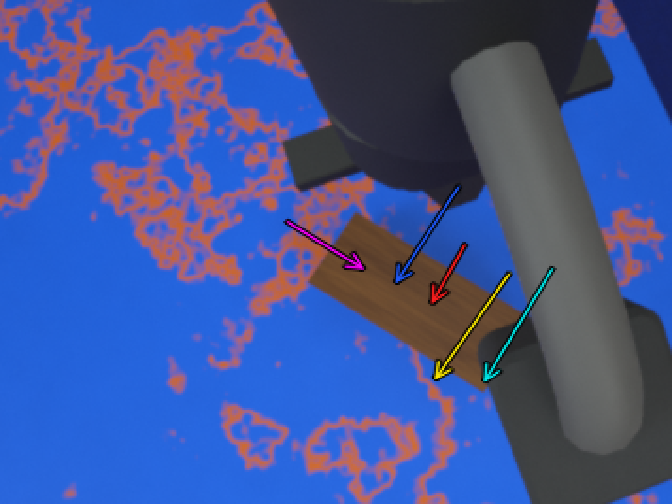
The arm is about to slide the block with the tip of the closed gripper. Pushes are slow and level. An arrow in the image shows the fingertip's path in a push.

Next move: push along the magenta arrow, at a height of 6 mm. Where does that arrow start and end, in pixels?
From (287, 221) to (362, 268)

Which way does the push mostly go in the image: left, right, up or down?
right

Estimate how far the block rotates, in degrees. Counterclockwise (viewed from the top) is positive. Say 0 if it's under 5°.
0
